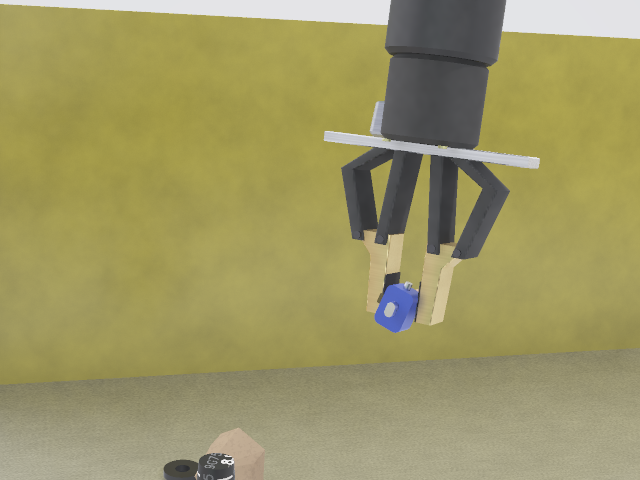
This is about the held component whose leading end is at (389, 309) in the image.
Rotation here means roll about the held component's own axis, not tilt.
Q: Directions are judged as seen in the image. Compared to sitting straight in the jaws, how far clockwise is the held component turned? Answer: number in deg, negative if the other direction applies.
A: 17
